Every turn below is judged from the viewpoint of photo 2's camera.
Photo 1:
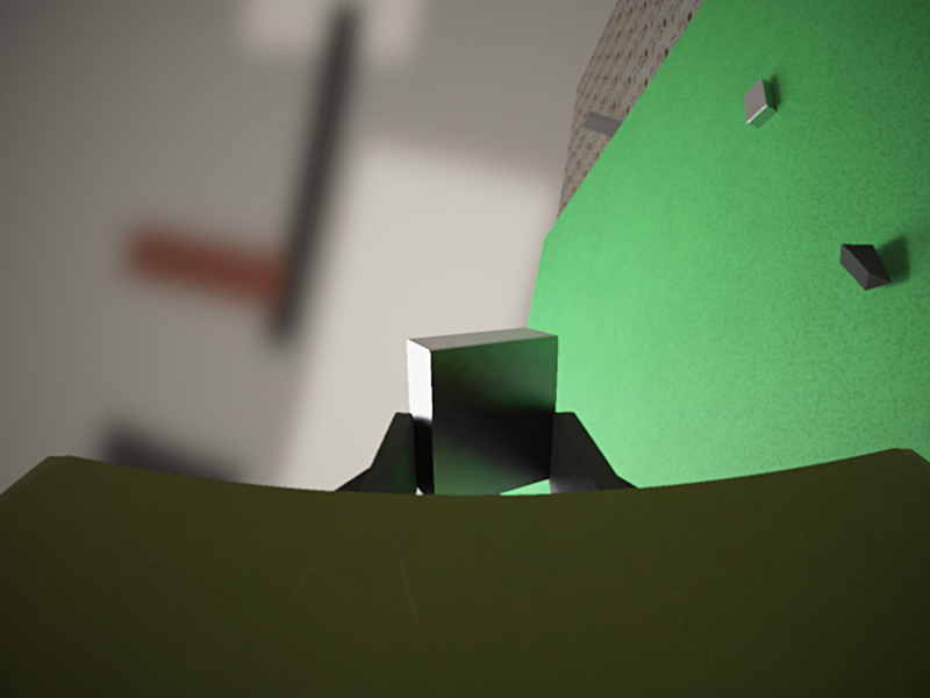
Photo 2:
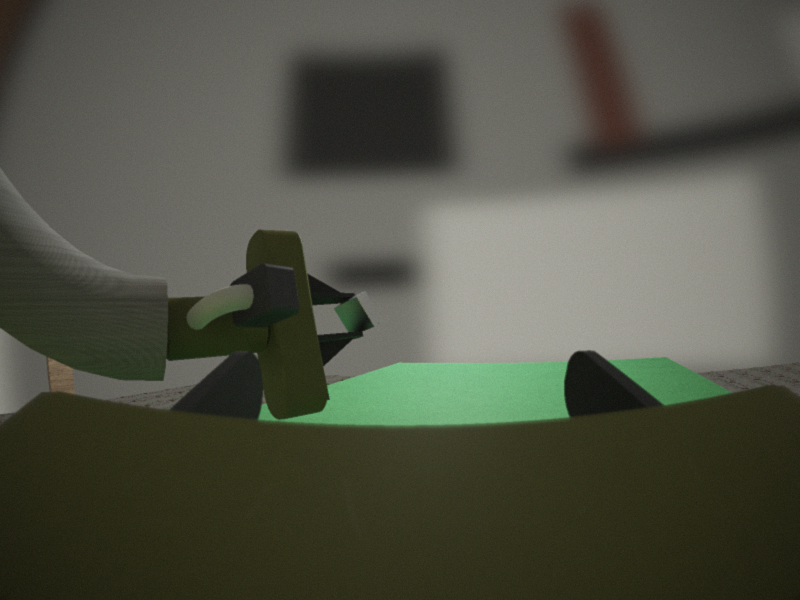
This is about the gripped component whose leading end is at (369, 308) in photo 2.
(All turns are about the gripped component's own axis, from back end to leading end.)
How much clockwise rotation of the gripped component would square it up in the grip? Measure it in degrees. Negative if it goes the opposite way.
26
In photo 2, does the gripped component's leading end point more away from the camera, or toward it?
toward
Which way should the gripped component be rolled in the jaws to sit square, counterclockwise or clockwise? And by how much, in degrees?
clockwise, 26°
